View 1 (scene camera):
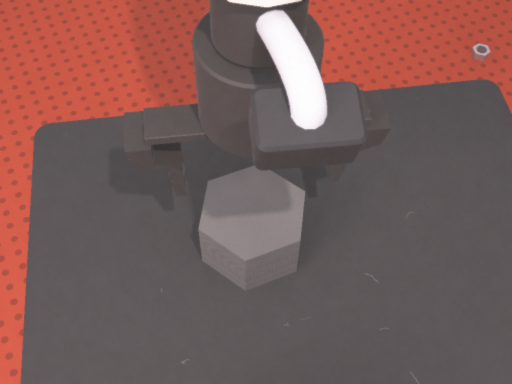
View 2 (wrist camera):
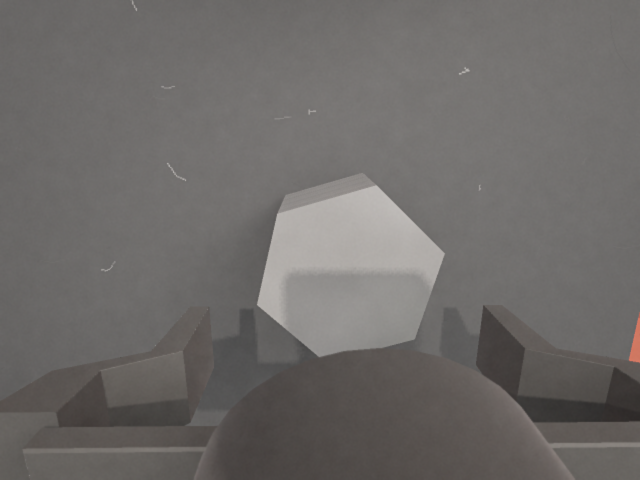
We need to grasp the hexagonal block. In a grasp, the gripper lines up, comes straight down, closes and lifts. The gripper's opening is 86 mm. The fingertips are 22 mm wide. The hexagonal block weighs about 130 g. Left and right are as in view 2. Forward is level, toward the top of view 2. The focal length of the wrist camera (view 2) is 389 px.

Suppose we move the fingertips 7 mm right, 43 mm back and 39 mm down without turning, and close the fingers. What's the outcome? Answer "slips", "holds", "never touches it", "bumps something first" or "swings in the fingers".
never touches it

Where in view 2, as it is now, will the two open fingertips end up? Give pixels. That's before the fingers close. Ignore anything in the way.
(256, 379) and (448, 378)

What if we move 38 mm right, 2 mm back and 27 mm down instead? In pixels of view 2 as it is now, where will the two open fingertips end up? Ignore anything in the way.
(328, 306) and (548, 305)

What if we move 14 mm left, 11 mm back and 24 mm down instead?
(193, 330) and (414, 329)

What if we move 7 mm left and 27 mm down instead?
(210, 302) and (432, 301)

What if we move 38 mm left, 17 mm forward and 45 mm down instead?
(145, 247) and (350, 246)

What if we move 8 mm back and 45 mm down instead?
(239, 300) and (435, 299)

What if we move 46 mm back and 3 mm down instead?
(223, 446) and (461, 443)

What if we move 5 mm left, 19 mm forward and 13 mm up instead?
(175, 300) and (488, 299)
